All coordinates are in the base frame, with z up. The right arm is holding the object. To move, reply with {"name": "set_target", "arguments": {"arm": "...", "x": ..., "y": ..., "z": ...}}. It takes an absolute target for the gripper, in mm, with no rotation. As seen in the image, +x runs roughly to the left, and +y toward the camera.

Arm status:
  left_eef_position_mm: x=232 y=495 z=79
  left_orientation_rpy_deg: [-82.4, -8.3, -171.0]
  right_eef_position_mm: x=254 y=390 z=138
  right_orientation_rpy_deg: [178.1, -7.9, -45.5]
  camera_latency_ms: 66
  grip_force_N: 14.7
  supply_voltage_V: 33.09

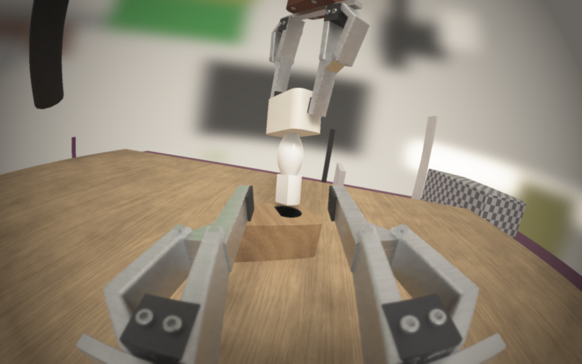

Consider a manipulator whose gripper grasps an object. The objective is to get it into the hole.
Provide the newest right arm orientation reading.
[178.1, -7.9, -45.5]
